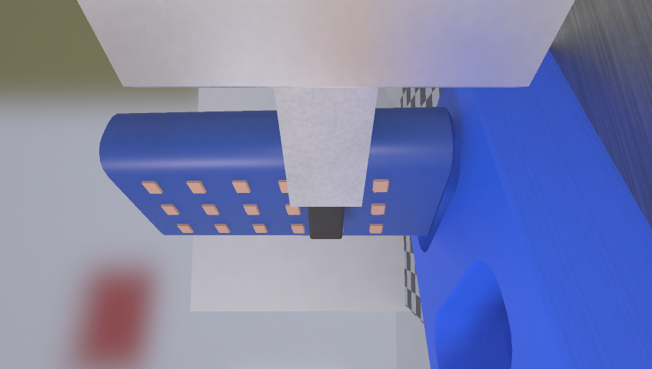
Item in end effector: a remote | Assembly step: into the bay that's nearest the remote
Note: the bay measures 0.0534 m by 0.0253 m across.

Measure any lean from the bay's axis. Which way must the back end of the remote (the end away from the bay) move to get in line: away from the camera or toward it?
Toward it
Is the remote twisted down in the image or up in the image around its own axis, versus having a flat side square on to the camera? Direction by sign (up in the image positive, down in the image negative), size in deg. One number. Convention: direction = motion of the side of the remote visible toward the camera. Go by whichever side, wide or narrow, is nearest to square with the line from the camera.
34
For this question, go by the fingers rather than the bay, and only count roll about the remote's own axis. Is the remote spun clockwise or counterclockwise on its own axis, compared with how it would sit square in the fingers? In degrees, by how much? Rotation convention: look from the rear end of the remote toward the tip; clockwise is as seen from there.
Clockwise, 3°
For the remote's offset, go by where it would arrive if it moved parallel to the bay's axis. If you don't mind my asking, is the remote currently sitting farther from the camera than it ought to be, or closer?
closer
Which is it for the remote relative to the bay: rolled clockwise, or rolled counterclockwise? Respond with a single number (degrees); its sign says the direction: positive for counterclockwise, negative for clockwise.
-3
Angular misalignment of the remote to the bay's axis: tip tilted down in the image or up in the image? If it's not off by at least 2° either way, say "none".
none
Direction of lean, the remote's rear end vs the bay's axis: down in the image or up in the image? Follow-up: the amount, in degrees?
0°
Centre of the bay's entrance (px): (432, 189)
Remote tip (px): (435, 178)
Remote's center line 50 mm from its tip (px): (266, 179)
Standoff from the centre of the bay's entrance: 1.7 mm
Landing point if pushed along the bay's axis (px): (441, 178)
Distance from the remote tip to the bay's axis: 9.4 mm
